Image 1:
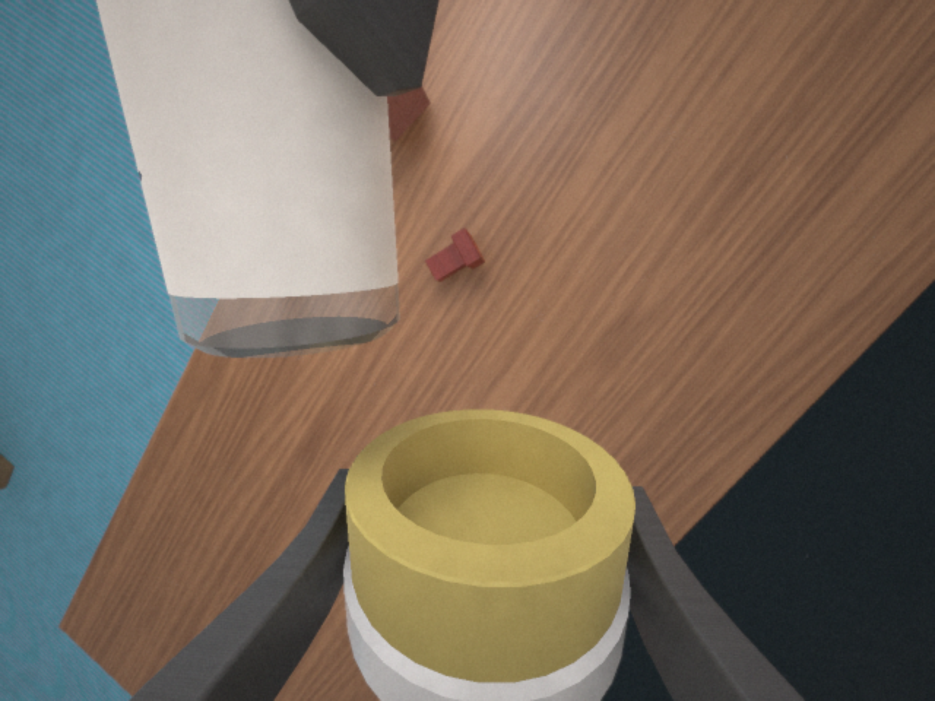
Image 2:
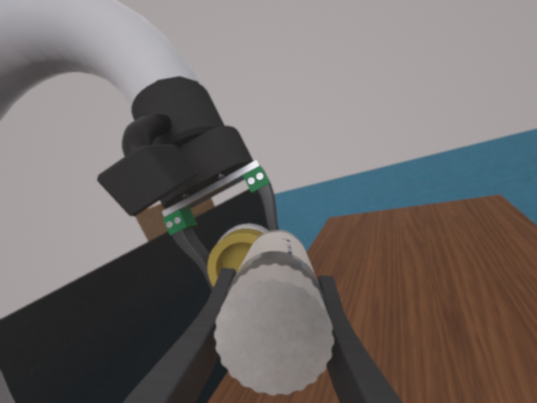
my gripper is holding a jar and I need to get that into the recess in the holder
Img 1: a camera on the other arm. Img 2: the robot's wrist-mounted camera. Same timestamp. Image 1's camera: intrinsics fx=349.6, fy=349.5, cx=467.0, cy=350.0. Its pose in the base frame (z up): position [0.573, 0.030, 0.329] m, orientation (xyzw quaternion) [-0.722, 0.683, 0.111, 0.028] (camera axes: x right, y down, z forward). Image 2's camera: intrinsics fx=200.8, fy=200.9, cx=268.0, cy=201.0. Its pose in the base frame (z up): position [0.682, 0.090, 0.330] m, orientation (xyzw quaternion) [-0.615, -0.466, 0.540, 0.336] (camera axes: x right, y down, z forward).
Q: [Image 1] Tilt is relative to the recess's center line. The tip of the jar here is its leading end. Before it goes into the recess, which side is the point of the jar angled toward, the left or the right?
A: It's angled toward the right.

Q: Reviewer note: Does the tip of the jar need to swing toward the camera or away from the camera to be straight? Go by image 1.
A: The tip needs to swing 2° toward the camera.

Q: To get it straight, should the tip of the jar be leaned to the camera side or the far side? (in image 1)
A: Lean it 2° to the camera side.

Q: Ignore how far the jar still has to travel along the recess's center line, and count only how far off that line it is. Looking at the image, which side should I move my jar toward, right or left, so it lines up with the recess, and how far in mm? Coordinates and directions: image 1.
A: Right, 34.6 mm

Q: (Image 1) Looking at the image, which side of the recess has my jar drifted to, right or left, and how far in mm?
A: Left, 34.6 mm
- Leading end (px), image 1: (303, 332)
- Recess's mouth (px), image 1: (487, 464)
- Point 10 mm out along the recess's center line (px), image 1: (488, 420)
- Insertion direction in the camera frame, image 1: [-0.02, 0.97, 0.25]
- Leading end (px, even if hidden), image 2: (277, 257)
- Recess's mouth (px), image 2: (243, 269)
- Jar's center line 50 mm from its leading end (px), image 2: (275, 300)
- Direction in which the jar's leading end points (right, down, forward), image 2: [0.06, -0.05, 1.00]
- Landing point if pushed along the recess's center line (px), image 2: (278, 243)
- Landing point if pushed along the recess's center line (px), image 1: (317, 471)
